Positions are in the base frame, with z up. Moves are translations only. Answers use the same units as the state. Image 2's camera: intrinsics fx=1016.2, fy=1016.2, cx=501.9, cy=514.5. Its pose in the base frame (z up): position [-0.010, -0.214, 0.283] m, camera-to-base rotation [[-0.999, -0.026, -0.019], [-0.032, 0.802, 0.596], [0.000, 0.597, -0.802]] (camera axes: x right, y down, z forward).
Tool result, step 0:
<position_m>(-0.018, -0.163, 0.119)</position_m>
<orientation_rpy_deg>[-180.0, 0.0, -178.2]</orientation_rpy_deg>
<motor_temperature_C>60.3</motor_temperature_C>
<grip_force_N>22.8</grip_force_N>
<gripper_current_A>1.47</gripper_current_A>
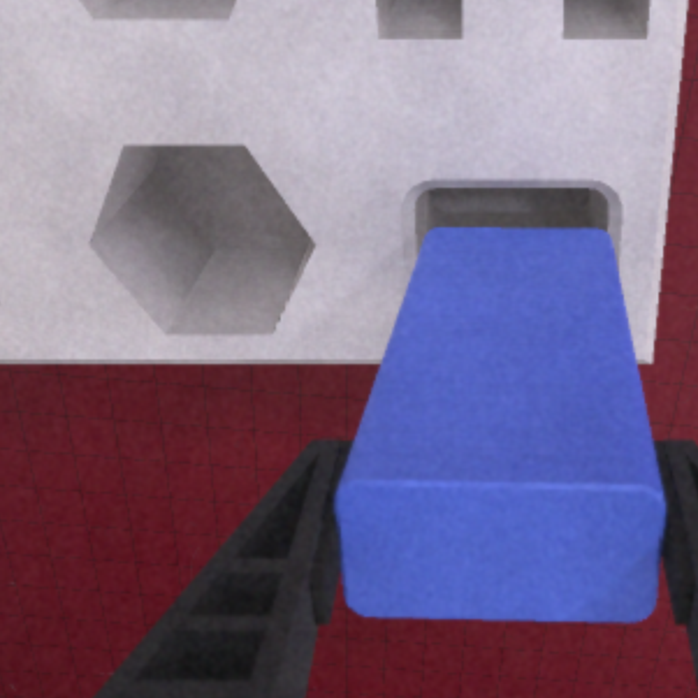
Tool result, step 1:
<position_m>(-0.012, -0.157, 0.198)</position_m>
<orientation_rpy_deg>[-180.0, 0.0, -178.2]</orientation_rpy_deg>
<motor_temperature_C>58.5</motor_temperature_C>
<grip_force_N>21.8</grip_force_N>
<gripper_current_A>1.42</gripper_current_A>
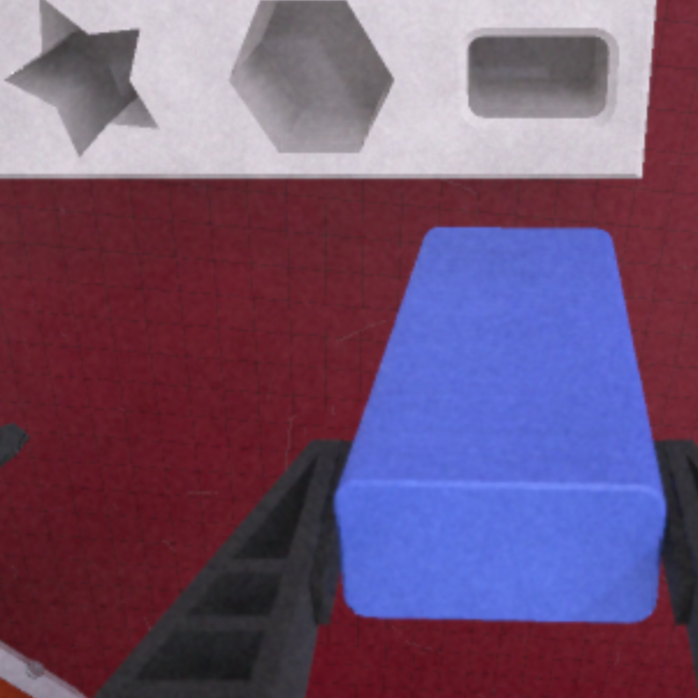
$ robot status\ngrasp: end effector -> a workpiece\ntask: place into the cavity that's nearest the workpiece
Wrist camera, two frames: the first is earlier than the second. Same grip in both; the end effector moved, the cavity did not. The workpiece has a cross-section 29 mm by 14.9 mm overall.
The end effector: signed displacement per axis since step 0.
(0.006, 0.006, 0.079)
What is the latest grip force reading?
21.8 N
